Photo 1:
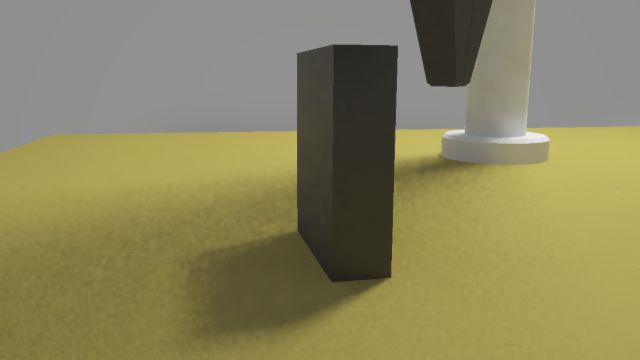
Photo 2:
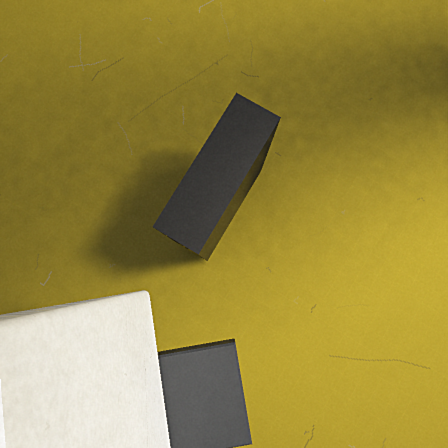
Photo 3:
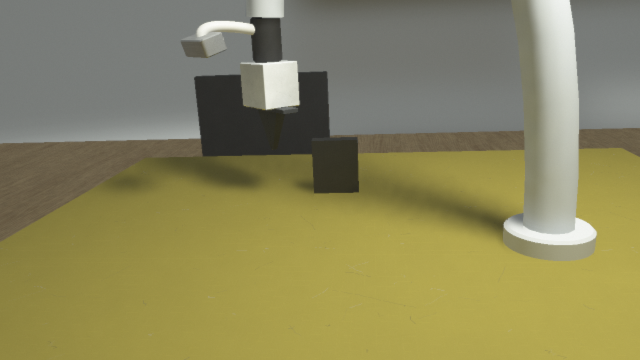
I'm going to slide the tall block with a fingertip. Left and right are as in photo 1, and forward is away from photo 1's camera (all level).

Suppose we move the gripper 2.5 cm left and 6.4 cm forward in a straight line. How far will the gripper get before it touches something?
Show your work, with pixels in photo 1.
Path of the gripper's tip: (448, 86) to (329, 83)
Height above the table: 6.6 cm to 6.6 cm
After 4.9 cm, a finger hits the tall block at (357, 45).
Answer: About 4.9 cm
